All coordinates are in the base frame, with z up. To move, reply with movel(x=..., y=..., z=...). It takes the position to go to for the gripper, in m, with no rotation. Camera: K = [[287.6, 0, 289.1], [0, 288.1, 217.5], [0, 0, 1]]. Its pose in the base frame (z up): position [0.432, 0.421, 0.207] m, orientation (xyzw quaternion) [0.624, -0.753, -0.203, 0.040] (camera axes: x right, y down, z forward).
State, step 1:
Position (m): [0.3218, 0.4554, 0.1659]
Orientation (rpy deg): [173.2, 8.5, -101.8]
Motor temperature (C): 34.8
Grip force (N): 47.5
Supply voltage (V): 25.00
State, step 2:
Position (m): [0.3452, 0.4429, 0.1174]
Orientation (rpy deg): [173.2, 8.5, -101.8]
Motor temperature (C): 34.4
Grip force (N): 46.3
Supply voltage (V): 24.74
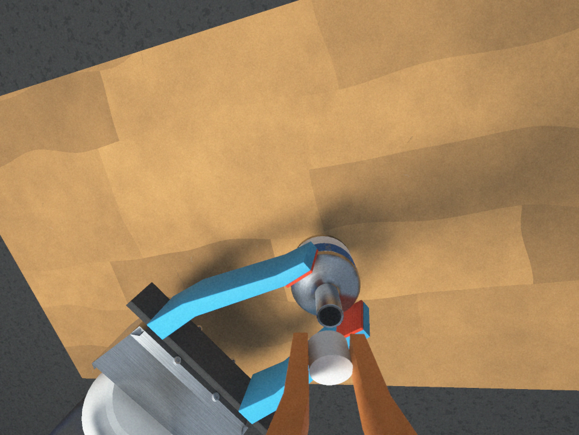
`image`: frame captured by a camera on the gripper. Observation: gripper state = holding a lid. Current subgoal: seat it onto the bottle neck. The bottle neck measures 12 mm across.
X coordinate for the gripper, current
0.3452
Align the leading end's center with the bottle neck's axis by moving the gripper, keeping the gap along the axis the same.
movel(x=0.3495, y=0.4398, z=0.1165)
